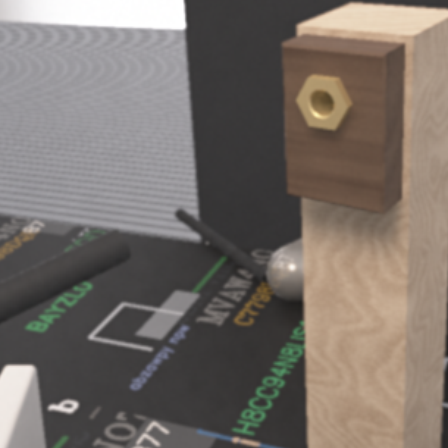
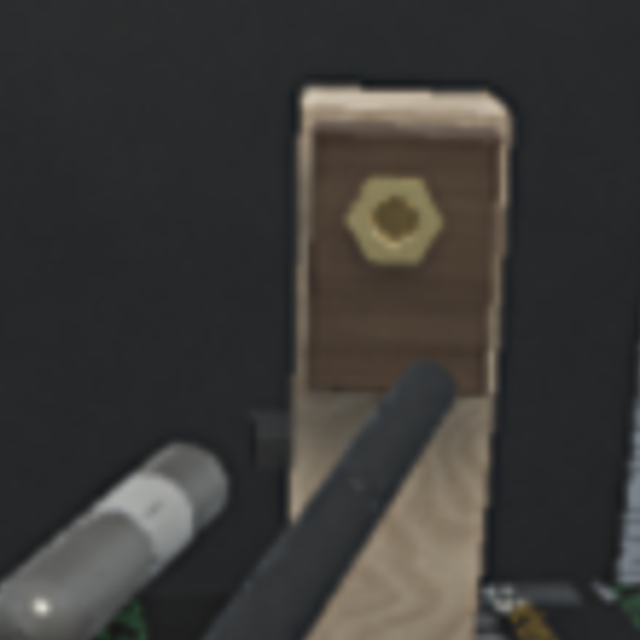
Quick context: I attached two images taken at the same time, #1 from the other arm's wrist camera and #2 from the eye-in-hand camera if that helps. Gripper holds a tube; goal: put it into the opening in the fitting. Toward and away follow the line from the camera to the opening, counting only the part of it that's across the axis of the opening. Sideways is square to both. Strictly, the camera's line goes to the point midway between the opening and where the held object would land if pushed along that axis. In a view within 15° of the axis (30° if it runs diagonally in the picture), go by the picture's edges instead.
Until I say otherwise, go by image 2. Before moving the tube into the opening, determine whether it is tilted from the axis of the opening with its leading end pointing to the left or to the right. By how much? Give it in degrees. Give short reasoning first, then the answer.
Leading end at [428, 388]
50 mm back along its center line: [308, 564]
If it were straight, that would be at [450, 543]
The difference has a component of 140.1 px to the left
At about 11.16 px/mm, that's 140.1 / 11.16 = 12.6 mm
Its rear end leans asin(12.6 / 50) = 15° that way, so its leading end points to the right
Final answer: right, 15°
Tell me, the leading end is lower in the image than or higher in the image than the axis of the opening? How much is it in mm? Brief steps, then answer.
Leading end at [428, 388], opening at [394, 221]
Gap along the axis ≈ 89.6 mm
Pushed straight in, it lands at [406, 246]
Its miss has a component of 25.2 px toward the bottom of the picture
Scale that way ≈ 5.67 px/mm
Offset = 25.2 / 5.67 = 4.4 mm
Final answer: lower, 4.4 mm
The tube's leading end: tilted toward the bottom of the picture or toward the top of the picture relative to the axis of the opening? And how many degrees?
up, 4°
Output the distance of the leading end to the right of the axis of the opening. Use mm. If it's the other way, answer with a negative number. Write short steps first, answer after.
Leading end at [428, 388], opening at [394, 221]
Gap along the axis ≈ 89.6 mm
Pushed straight in, it lands at [406, 246]
Its miss has a component of 12.3 px to the right
Scale that way ≈ 5.84 px/mm
Offset = 12.3 / 5.84 = 2.1 mm
Final answer: 2.1
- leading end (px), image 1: [120, 245]
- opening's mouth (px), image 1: [321, 103]
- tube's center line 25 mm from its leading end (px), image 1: [11, 297]
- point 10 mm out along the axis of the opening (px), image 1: [303, 113]
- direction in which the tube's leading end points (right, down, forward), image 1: [0.74, -0.35, 0.58]
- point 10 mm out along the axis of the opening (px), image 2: [396, 231]
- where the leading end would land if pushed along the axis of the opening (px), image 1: [328, 119]
